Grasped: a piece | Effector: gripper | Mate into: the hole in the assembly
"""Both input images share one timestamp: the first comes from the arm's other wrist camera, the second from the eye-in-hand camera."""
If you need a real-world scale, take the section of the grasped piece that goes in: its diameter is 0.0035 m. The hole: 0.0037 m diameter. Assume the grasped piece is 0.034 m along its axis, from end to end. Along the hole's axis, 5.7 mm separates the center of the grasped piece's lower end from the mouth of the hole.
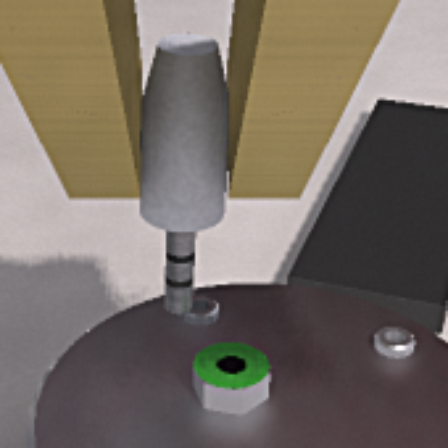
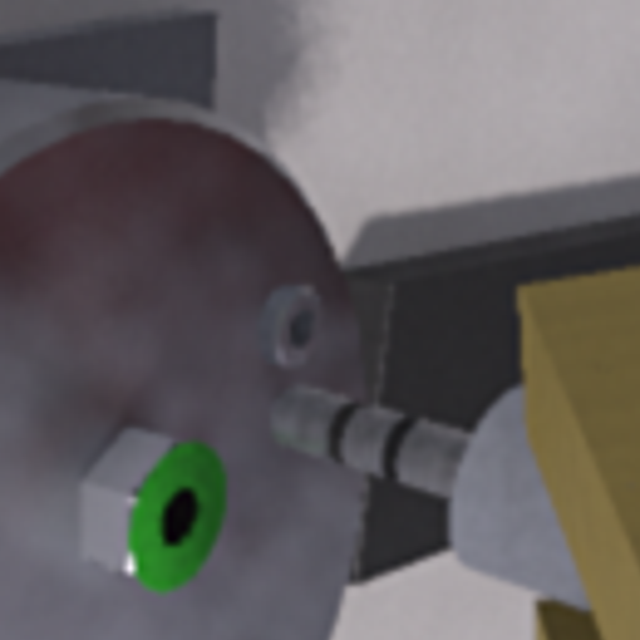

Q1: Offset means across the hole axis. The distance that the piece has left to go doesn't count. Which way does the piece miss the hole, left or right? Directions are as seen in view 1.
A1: left
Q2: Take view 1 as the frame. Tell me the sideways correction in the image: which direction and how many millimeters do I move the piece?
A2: Right, 6.7 mm
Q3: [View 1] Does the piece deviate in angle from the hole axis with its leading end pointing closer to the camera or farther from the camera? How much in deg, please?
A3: farther, 1°
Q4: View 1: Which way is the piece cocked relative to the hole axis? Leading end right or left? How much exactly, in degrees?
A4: left, 2°
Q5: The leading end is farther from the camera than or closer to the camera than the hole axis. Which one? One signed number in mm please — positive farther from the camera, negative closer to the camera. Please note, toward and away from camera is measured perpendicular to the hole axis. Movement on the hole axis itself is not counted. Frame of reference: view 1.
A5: +3.6
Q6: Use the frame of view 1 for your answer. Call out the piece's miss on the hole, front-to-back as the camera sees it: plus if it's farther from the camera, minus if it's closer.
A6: +3.6 mm
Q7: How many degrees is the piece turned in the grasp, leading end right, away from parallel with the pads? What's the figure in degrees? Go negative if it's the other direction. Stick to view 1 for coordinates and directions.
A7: -2
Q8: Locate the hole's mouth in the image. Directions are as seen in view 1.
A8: (231, 364)
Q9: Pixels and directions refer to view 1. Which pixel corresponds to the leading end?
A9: (178, 308)
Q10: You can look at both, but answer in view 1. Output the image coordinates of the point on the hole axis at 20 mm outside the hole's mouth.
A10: (236, 222)
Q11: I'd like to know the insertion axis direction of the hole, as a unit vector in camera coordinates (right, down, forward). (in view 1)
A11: [-0.01, 0.88, 0.48]
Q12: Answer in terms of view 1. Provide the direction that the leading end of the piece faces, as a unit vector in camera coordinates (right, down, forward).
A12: [-0.03, 0.87, 0.50]
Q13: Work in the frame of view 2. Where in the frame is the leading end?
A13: (283, 412)
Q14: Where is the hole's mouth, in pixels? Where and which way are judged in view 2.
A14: (178, 517)
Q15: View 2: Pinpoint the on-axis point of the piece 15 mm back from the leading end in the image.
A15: (521, 484)
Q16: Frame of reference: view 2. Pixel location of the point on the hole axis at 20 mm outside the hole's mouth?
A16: (478, 612)
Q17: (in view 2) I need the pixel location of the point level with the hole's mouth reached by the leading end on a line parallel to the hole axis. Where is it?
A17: (203, 391)
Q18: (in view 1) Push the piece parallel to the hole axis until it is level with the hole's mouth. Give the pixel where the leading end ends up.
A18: (178, 346)
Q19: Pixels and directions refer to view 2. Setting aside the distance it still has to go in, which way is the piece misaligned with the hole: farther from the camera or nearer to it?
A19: Nearer
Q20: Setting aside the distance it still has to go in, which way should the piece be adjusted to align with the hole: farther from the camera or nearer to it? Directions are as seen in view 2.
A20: Farther
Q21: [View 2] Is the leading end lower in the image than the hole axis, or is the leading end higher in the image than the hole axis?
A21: higher
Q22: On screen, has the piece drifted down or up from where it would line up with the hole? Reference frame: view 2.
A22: Up
